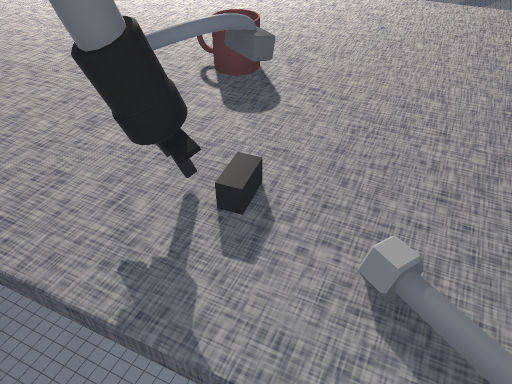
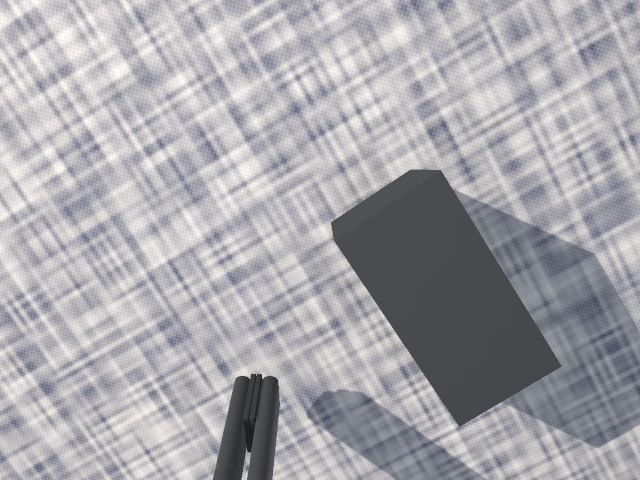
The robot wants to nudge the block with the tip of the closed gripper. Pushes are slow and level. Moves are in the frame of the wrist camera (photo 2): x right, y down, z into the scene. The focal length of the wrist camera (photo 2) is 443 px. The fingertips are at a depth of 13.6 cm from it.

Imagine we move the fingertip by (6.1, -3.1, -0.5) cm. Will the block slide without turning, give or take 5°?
No.

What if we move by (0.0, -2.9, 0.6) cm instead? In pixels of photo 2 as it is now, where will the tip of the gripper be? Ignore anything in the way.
(260, 294)

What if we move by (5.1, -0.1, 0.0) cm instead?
(424, 387)
